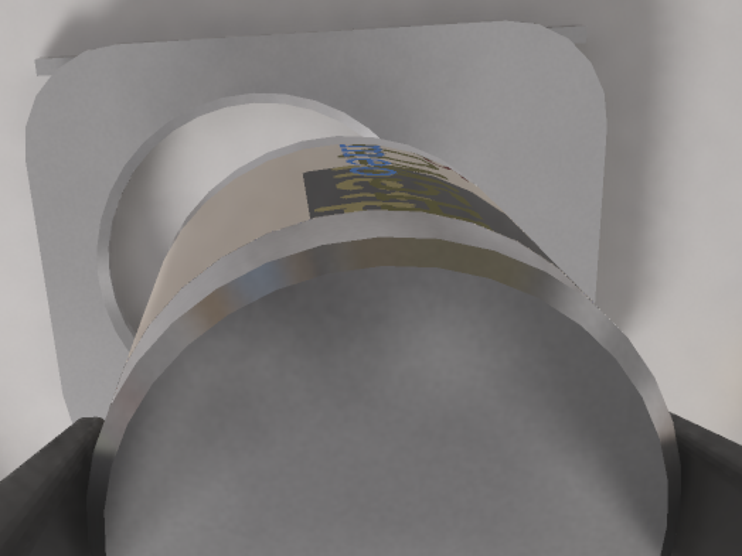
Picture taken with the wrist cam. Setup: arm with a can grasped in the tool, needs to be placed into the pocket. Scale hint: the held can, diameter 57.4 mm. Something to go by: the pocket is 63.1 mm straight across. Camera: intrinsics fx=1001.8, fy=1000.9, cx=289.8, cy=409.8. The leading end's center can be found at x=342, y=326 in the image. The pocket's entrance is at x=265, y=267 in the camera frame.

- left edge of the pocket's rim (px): x=107, y=268
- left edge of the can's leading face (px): x=167, y=327
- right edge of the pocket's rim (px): x=422, y=266
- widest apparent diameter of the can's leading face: 350 px
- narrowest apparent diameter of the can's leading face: 330 px
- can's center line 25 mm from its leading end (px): x=355, y=388
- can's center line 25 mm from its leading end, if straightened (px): x=355, y=388
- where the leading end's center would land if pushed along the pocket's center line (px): x=325, y=245
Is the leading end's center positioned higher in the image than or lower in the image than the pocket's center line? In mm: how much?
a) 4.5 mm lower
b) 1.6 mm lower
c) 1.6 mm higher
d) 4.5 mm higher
d
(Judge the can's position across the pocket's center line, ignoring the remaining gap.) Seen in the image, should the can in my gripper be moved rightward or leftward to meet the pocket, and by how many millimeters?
Leftward, 12.0 mm
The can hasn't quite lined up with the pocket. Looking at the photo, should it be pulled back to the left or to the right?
It should be pulled back to the left.
